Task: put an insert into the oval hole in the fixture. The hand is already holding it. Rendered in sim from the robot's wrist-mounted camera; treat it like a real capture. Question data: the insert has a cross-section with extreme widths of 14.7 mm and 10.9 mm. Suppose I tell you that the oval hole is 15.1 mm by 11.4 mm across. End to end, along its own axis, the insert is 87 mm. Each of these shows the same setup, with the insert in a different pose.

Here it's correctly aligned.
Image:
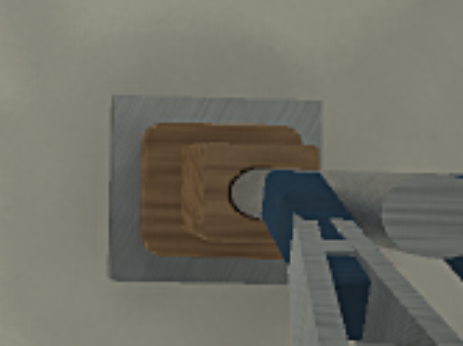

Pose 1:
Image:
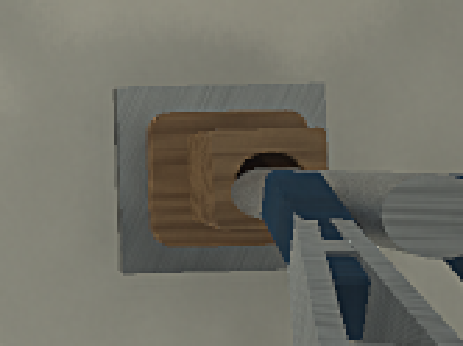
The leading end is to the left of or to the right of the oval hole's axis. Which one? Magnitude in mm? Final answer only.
left, 2 mm
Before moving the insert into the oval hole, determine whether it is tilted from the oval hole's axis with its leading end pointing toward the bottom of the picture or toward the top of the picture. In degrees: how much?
0°
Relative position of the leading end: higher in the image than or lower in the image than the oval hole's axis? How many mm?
lower, 3 mm
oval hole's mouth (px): (271, 178)
